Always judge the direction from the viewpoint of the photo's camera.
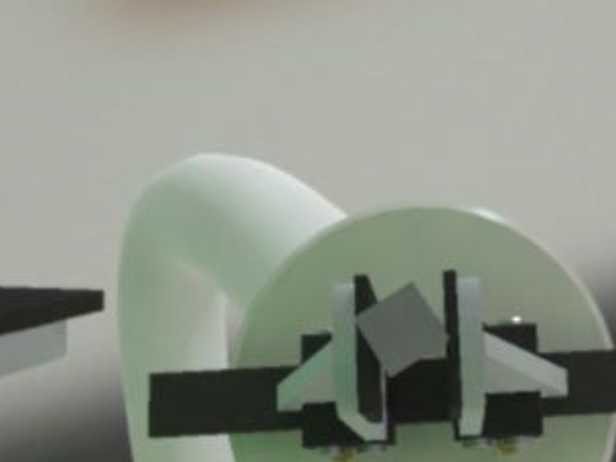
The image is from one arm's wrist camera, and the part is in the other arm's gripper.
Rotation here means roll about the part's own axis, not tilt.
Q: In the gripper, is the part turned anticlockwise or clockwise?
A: Anticlockwise
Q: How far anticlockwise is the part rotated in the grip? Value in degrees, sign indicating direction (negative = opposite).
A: 29.5
